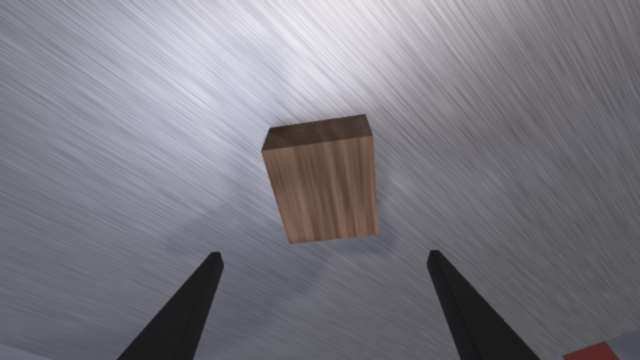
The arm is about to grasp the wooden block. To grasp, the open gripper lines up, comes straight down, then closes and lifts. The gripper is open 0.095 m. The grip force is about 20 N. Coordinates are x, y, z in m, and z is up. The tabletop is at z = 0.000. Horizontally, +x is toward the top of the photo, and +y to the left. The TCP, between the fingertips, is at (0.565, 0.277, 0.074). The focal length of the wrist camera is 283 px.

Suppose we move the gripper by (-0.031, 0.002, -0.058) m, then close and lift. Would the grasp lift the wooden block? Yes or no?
Yes

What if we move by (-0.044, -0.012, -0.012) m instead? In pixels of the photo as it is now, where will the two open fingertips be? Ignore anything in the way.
(263, 294) and (426, 293)

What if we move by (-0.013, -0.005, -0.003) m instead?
(239, 271) and (430, 270)

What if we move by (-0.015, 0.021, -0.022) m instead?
(201, 245) and (372, 243)

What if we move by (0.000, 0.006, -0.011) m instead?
(216, 241) and (409, 239)
